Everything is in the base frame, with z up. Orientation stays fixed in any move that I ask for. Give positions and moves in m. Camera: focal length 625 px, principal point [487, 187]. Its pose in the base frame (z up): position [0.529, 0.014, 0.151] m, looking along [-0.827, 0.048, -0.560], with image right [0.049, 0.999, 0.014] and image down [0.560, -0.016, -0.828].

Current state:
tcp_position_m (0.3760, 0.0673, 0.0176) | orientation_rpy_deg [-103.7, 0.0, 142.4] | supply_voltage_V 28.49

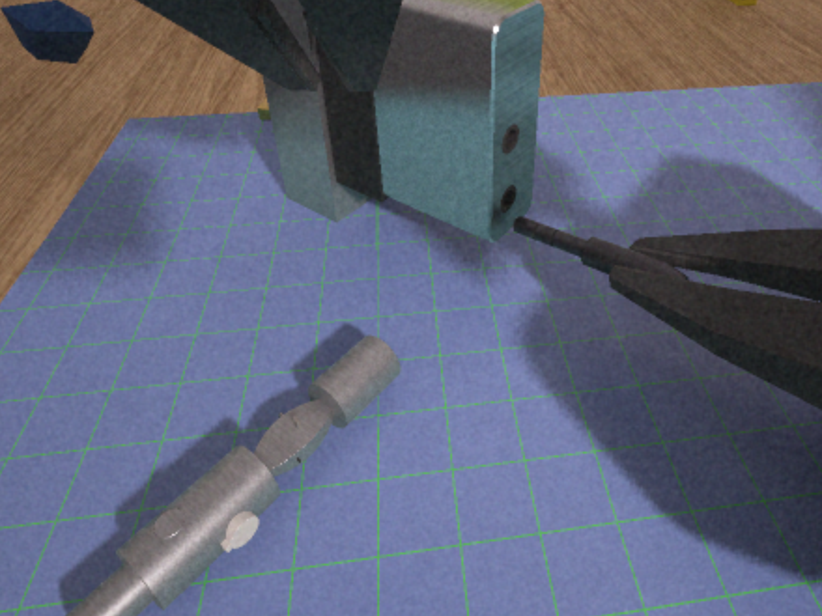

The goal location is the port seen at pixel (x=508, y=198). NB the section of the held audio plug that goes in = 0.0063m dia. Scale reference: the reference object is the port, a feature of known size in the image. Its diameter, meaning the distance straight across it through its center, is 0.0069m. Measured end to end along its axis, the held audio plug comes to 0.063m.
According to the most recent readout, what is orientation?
[-103.7, 0.0, 142.4]

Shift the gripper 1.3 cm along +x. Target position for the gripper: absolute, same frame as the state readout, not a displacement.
(0.3890, 0.0673, 0.0176)
